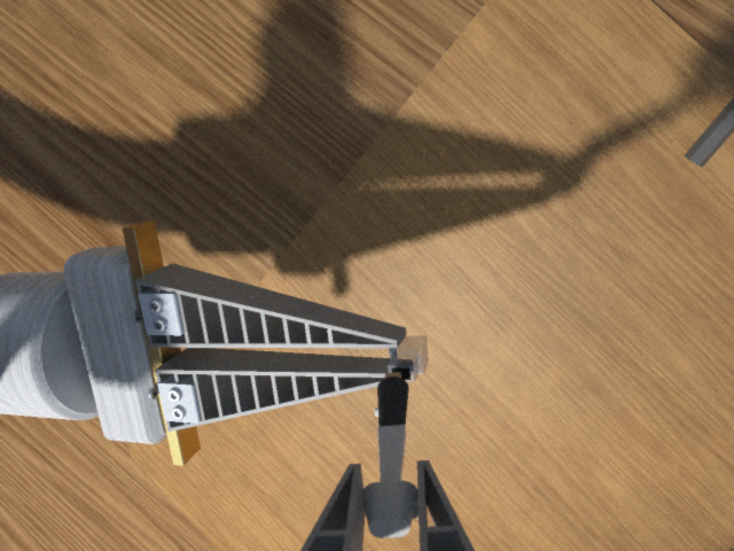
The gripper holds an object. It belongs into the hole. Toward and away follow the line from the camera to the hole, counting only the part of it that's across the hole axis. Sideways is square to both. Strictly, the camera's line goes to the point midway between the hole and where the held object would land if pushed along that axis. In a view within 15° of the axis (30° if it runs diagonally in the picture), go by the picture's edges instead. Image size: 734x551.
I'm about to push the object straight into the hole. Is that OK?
No. Swing the object's rear end 11° left, pivoting on its tip. Shift the object 2.0 mm right. Then guide it straight in.
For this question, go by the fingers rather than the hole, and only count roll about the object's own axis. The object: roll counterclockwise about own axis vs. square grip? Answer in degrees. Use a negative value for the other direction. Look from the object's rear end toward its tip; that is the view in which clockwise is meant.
2
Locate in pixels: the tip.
(393, 376)
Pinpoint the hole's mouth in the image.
(401, 374)
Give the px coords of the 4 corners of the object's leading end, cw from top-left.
(385, 373), (400, 371), (401, 380), (386, 381)
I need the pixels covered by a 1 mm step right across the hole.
3.0
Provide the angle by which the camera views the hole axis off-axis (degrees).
28°
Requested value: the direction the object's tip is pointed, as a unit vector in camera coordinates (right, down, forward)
[0.05, -0.34, 0.94]
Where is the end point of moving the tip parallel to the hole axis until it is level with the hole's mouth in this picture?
(395, 372)
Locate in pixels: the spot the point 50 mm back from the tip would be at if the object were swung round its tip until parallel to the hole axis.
(356, 460)
